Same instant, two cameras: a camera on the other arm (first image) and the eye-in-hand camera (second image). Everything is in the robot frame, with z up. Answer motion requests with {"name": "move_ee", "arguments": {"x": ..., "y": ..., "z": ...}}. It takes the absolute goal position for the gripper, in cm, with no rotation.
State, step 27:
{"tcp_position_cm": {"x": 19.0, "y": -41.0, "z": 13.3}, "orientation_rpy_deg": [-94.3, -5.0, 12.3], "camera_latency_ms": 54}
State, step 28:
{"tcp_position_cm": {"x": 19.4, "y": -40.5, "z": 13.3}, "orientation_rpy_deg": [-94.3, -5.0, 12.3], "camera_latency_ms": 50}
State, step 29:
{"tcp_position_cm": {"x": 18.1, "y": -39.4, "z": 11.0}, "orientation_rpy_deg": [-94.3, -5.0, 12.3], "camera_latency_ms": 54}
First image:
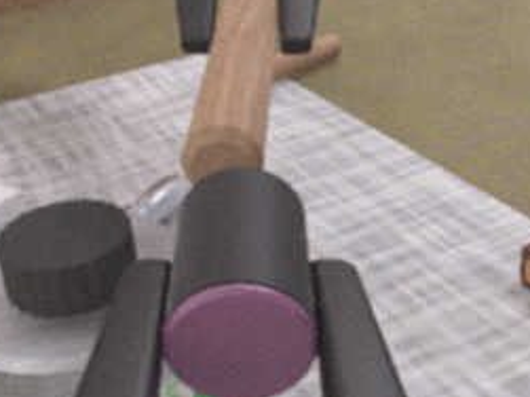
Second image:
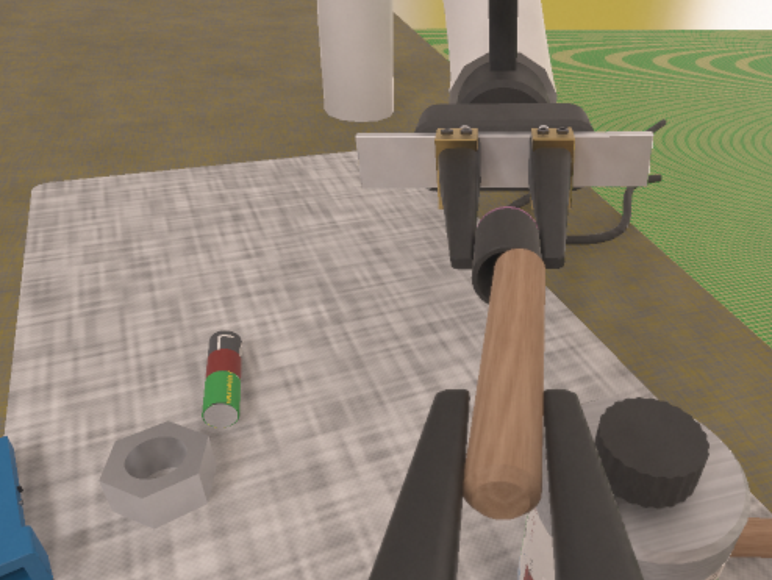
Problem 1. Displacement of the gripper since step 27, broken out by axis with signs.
{"x": -0.9, "y": 1.6, "z": -2.3}
